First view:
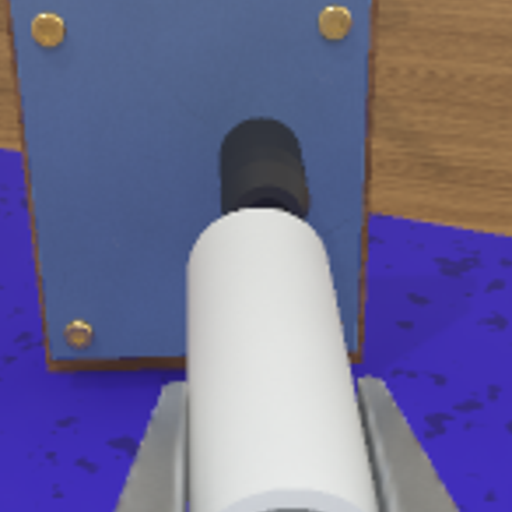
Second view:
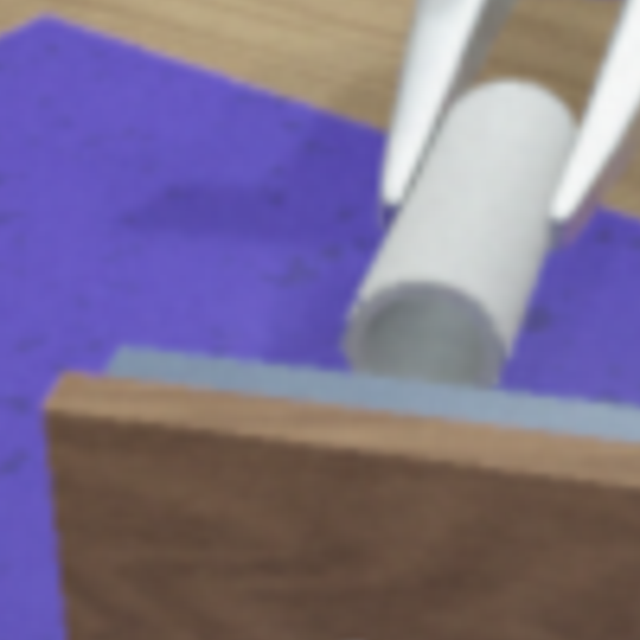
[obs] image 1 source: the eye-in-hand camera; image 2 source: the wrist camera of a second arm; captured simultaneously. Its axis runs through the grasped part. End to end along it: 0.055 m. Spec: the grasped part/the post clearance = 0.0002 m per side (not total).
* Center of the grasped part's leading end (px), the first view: [258, 270]
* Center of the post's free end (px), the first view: [267, 219]
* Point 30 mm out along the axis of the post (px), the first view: [278, 321]
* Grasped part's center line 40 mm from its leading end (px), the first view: [277, 464]
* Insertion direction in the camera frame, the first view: [-0.03, -0.52, 0.85]
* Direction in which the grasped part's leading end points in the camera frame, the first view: [-0.04, -0.56, 0.83]
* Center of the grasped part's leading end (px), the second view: [422, 351]
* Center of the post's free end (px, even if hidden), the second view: [360, 463]
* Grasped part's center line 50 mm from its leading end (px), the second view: [501, 165]
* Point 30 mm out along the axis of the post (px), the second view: [422, 319]
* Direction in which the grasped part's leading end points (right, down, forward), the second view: [-0.36, 0.60, -0.72]
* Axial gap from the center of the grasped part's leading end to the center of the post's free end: 20.1 mm
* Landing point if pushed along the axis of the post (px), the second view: [380, 450]
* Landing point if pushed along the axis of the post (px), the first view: [252, 207]
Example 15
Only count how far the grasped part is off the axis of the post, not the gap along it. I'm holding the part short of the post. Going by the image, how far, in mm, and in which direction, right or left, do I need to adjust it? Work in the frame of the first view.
1.9 mm, right
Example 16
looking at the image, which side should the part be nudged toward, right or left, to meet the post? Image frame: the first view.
right
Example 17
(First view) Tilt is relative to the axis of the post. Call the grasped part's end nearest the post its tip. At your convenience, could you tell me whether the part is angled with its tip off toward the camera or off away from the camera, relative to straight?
Toward
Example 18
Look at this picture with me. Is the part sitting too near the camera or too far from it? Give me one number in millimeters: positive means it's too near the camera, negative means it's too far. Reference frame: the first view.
+2.1 mm
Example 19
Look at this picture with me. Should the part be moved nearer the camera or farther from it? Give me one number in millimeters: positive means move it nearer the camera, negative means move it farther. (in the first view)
-2.1 mm
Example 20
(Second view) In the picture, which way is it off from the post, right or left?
right
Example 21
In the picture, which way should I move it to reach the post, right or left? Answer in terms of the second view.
left
